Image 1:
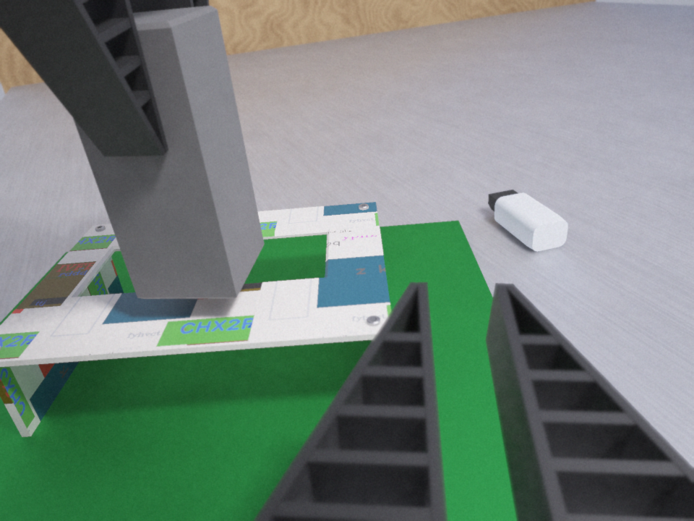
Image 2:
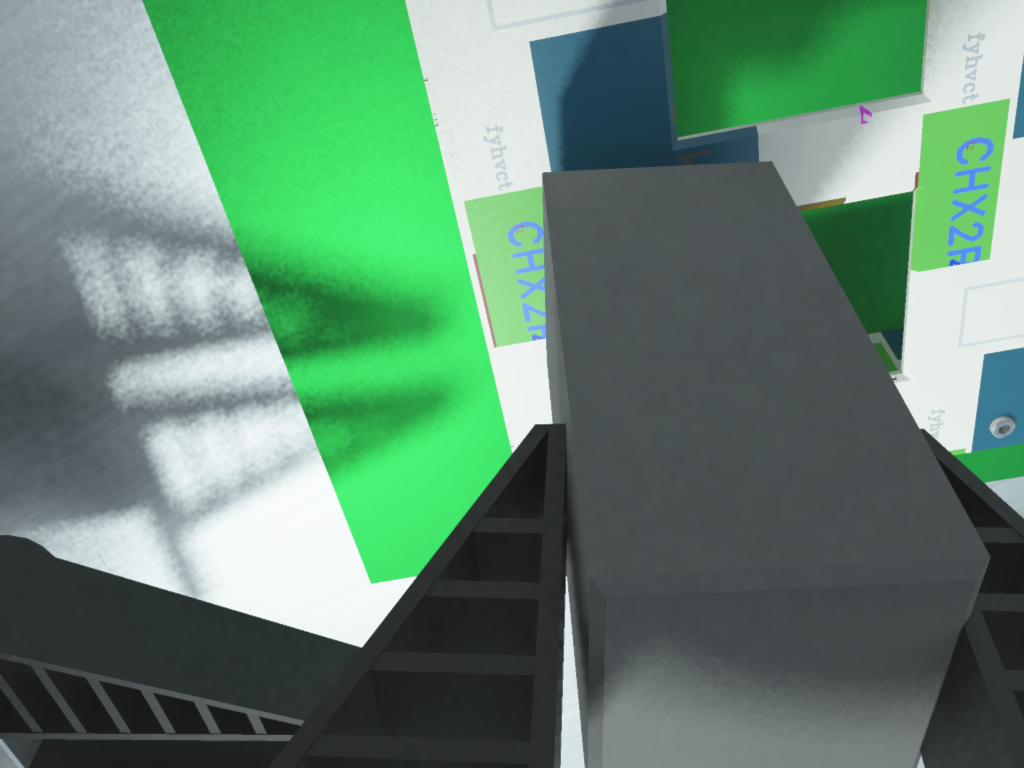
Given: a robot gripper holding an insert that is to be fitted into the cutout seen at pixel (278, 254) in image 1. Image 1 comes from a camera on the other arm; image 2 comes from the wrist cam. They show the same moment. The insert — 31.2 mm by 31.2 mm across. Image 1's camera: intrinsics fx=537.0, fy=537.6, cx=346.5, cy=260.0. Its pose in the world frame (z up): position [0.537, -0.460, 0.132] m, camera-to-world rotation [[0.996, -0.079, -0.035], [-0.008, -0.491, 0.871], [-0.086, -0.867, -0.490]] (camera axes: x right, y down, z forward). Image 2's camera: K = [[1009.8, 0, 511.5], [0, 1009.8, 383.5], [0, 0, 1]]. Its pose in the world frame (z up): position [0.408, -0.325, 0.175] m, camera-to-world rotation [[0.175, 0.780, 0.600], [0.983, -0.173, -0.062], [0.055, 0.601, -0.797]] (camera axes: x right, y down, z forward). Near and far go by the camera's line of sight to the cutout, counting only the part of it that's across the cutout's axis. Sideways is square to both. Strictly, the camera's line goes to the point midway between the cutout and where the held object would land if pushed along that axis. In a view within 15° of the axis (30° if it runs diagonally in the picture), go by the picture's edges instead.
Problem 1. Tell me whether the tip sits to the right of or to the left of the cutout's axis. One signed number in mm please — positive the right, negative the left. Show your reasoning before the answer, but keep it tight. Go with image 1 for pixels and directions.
Tip at (205, 272), cutout at (278, 254)
Gap along the axis ≈ 8.9 mm
Pushed straight in, it lands at (211, 295)
Its miss has a component of 73.2 px to the left
Scale that way ≈ 2.92 px/mm
Offset = 73.2 / 2.92 = 25.1 mm
Answer: -25.1
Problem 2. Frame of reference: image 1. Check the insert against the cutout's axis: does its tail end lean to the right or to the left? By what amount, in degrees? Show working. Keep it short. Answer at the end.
Tip at (205, 272)
50 mm back along its center line: (163, 118)
If it were straight, that would be at (166, 116)
The difference has a component of 2.9 px to the left
At about 3.77 px/mm, that's 2.9 / 3.77 = 0.8 mm
Its tail end leans asin(0.8 / 50) = 1° that way, so its tip points to the right
Answer: 1 deg left
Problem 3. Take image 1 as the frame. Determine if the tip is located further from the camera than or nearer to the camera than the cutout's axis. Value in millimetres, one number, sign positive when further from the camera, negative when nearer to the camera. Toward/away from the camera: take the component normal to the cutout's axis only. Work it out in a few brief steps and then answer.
Image 1: tip at (205, 272), cutout at (278, 254)
Image 2: tip at (650, 262), cutout at (802, 310)
Let g be the gap along the axis, d the offset away from image 1's camera, and s the offset to the right in image 1
s ≈ -25.1 mm
In image 1 it looks -1.7 mm out along the axis: 0.88 g + 0.47 d + 0.03 s = -1.7
In image 2 it looks -15.7 mm across the axis (right is positive): 0.99 d - 0.12 s = -15.7
Solving: g = 9.0 mm, d = -18.9 mm
Answer: -18.9
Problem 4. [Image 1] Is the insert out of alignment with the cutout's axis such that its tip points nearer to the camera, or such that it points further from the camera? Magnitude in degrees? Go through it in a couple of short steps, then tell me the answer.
If it were straight, the insert would be seen about 62° from end-on
It's seen about 61° from end-on
Its tail end leans 62 - 61 = 1° nearer to the camera, so its tip points further from the camera
Answer: 1 deg further
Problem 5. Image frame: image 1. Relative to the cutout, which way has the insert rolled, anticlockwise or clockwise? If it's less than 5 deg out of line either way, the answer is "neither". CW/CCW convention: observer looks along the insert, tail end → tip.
clockwise
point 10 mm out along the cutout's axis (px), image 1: (273, 230)
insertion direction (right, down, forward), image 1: [0.09, 0.87, 0.49]
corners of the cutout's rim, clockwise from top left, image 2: (686, 235), (918, 193), (905, 376), (700, 411)
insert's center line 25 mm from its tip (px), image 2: (678, 362)
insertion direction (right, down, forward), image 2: [-0.06, -0.60, 0.80]
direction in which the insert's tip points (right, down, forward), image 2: [-0.03, -0.60, 0.80]
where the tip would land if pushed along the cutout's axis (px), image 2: (641, 233)
